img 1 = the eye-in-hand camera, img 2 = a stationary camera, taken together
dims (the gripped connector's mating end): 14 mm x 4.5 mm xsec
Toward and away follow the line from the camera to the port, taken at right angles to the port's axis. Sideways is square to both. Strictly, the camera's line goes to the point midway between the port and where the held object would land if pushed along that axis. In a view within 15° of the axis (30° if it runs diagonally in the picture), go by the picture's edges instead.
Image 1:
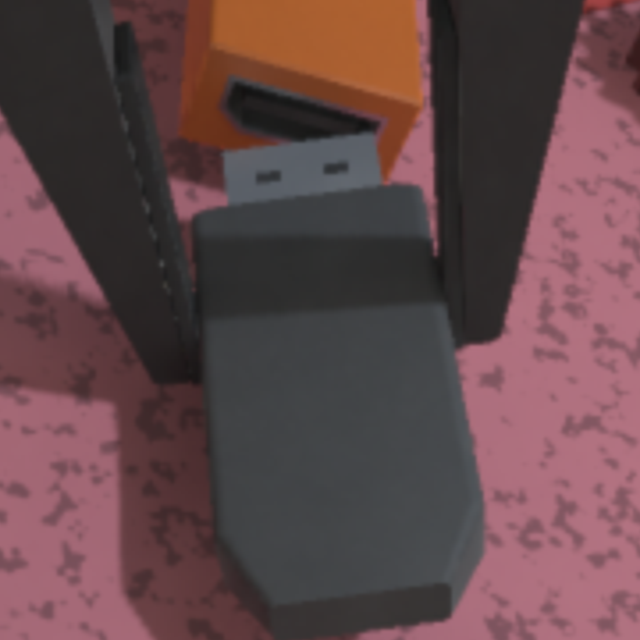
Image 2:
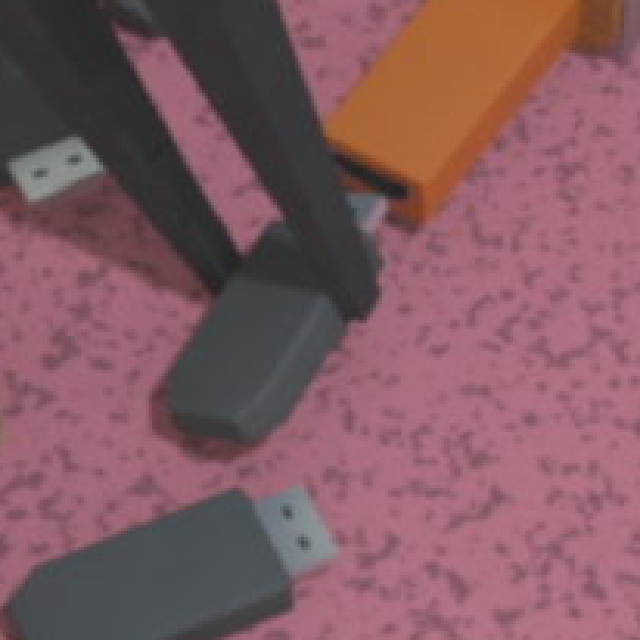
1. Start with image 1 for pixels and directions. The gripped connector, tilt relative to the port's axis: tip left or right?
Left
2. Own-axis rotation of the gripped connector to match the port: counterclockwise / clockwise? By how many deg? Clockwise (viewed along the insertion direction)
24° clockwise
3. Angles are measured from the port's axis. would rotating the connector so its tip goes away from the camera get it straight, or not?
yes
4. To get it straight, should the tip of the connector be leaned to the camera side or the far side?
Lean it 2° to the far side.
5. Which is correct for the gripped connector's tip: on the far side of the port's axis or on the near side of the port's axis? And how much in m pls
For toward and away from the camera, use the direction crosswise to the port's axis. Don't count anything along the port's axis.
0.0001 m to the far side
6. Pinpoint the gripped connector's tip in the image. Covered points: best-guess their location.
x=300, y=158
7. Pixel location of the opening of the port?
x=300, y=121
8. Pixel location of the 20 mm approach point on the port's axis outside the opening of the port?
x=300, y=270
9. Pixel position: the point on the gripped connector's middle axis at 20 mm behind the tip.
x=322, y=319
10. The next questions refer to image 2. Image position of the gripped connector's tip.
x=354, y=200
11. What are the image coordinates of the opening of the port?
x=371, y=178
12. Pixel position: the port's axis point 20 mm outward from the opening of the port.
x=303, y=261
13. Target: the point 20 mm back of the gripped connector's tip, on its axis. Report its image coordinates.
x=296, y=289
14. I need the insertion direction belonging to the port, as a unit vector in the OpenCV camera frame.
[0.50, -0.71, 0.49]
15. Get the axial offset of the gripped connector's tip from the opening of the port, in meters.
0.0052
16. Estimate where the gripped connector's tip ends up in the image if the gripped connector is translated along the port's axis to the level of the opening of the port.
x=371, y=179
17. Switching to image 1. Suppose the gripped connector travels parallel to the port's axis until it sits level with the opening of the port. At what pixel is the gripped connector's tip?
x=300, y=122
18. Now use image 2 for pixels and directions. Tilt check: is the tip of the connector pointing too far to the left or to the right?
left
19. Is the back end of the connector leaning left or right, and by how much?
Right, 5°
